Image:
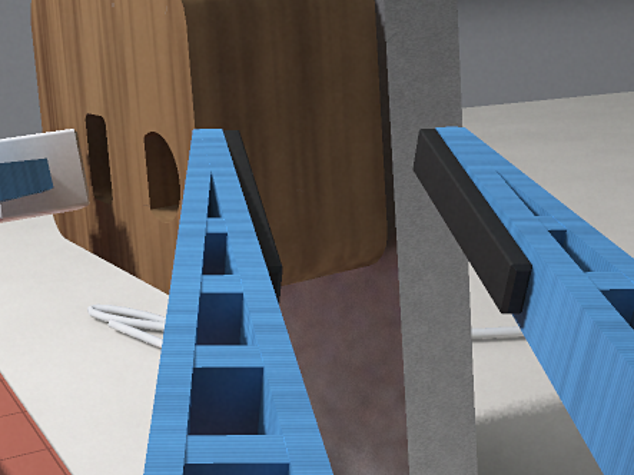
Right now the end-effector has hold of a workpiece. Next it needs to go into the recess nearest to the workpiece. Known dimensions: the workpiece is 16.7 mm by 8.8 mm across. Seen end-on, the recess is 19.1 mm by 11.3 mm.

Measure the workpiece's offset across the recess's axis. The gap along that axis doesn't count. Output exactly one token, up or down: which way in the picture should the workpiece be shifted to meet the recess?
up
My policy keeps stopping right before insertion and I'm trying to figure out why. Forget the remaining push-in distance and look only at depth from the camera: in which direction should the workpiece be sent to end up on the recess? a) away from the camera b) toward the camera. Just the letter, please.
b
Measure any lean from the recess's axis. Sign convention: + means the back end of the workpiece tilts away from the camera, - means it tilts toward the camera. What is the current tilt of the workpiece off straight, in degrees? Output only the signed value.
+3
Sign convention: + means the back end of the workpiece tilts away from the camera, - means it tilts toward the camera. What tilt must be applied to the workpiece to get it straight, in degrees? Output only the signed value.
-3
